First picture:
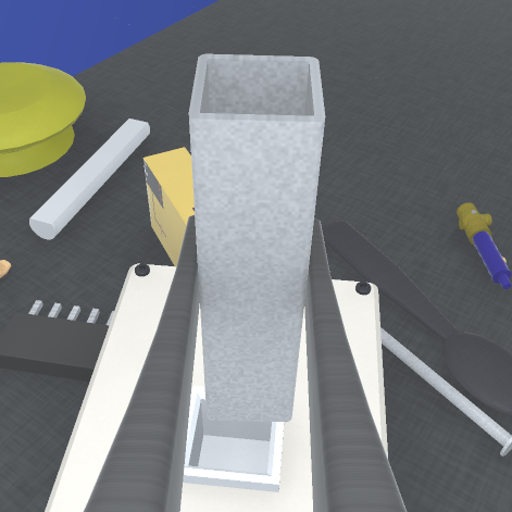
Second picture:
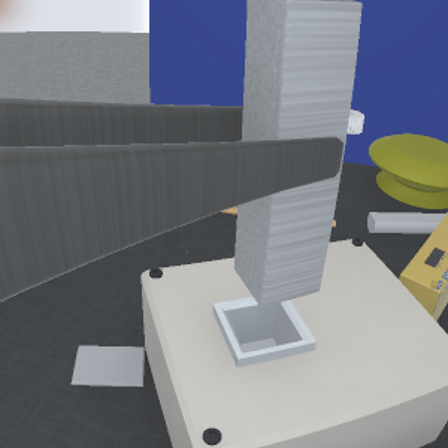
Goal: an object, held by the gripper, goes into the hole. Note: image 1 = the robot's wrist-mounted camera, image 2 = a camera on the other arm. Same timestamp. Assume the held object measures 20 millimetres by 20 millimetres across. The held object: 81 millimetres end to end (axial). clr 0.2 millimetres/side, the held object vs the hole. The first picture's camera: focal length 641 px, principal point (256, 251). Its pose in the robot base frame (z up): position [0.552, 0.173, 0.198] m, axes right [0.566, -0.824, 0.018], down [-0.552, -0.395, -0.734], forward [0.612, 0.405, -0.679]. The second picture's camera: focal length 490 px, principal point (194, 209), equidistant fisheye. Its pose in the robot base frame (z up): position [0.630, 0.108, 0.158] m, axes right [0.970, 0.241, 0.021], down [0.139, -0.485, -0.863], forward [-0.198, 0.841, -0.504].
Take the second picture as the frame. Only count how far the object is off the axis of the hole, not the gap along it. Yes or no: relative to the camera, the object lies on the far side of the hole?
No
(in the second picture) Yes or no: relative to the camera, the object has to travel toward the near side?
No
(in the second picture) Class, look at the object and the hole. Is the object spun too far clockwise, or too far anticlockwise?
anticlockwise
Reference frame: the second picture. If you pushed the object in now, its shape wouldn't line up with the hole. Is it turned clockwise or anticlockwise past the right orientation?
It's turned anticlockwise past it.
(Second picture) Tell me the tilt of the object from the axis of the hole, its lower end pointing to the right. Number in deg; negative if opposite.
1
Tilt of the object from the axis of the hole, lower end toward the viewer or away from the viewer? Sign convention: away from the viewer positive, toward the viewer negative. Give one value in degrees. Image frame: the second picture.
1
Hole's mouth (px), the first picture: (232, 432)
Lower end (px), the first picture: (250, 384)
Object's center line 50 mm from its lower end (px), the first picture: (254, 232)
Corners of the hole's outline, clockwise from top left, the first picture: (200, 396), (273, 403), (267, 471), (188, 463)
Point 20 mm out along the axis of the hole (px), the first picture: (231, 387)
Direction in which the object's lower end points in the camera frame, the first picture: [-0.02, 0.72, 0.69]
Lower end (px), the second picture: (276, 278)
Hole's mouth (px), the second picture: (263, 322)
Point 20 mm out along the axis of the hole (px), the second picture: (270, 275)
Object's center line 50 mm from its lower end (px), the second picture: (294, 119)
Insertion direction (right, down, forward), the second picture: [-0.02, 0.86, 0.50]
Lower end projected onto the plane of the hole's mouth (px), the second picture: (267, 331)
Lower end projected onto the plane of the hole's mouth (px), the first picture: (249, 434)
